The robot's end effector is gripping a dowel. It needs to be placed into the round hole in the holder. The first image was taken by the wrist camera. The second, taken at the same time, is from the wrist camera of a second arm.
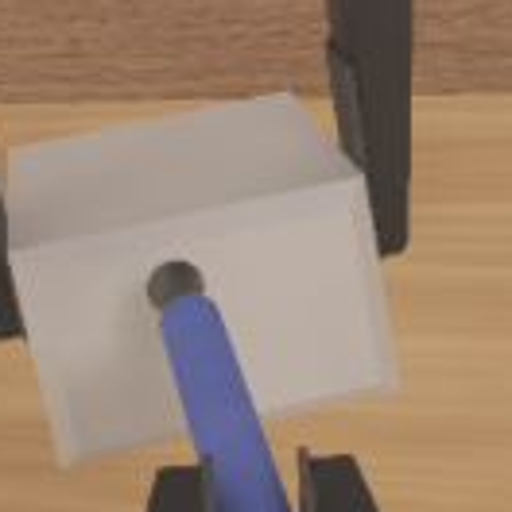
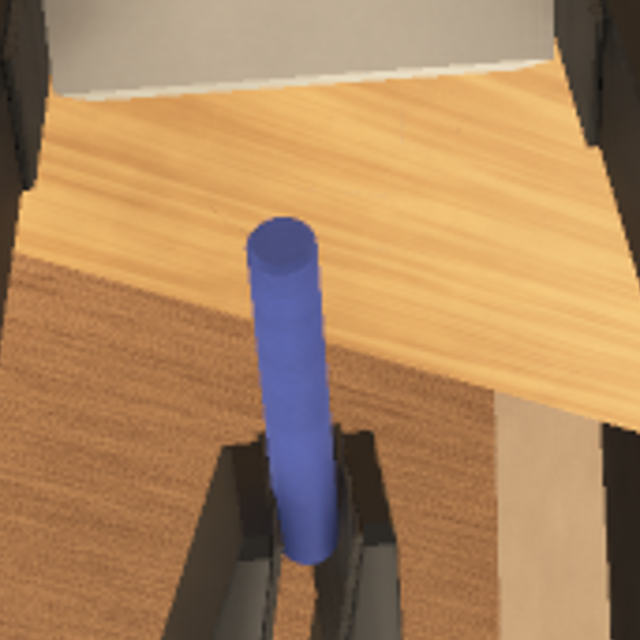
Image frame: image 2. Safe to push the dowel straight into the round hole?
No. Swing the dowel's tail end 10° nearer to the camera, pivoting on its leading end. Shift the dowel 1.9 mm further from the camera. Then push it straight in.
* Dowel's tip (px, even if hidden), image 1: (189, 319)
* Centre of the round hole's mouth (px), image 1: (175, 287)
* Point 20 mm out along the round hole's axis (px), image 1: (196, 351)
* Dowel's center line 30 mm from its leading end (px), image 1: (248, 499)
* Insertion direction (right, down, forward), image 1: [-0.17, -0.28, 0.95]
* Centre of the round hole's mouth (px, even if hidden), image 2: (267, 55)
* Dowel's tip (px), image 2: (281, 240)
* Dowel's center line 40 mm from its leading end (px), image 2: (308, 536)
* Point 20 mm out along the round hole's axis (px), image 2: (281, 263)
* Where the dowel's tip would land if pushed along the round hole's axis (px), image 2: (269, 68)
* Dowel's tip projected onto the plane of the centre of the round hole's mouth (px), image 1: (173, 270)
